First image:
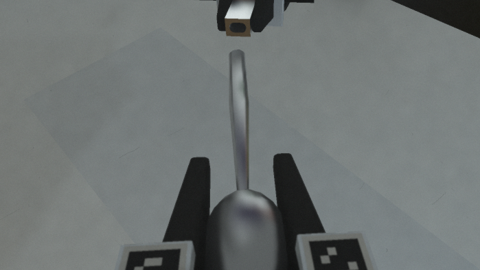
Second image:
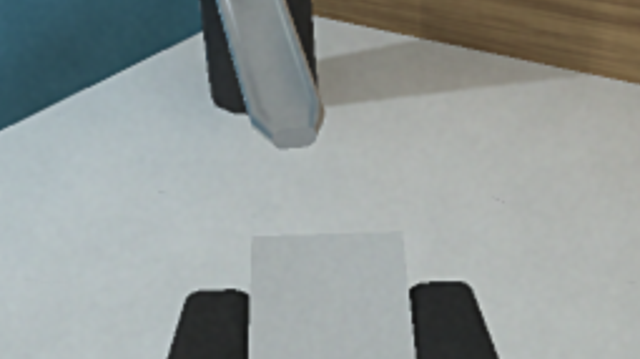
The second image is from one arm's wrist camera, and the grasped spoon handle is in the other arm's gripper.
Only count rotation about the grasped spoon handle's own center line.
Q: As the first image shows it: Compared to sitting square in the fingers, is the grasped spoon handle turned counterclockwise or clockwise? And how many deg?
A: counterclockwise, 5°
